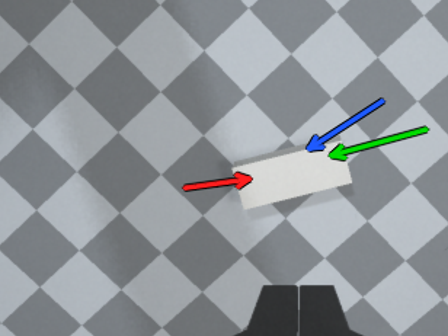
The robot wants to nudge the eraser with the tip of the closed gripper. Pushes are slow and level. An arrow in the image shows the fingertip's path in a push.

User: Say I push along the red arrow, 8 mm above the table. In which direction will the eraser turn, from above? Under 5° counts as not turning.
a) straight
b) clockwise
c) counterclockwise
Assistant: a

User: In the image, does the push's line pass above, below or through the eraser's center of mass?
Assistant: Through it

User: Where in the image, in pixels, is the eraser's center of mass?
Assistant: (292, 172)

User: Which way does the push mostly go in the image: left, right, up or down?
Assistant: right
